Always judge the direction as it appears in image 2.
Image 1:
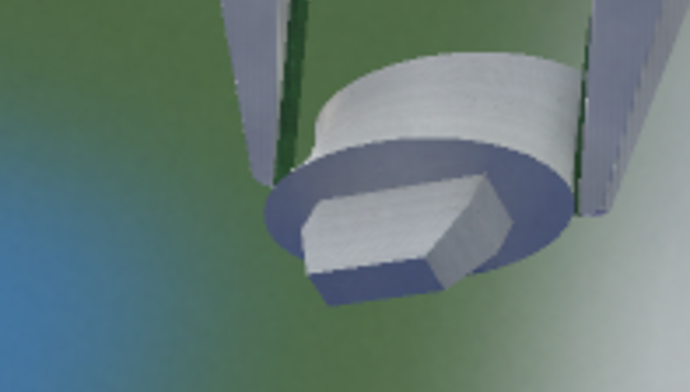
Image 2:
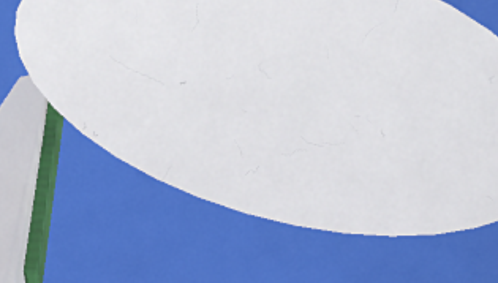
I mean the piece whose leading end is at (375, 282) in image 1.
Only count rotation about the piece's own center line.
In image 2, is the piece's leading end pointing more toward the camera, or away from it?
Away
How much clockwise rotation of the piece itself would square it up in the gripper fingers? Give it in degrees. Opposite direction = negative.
-16
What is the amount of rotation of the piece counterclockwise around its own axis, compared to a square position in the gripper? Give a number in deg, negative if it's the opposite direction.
-16
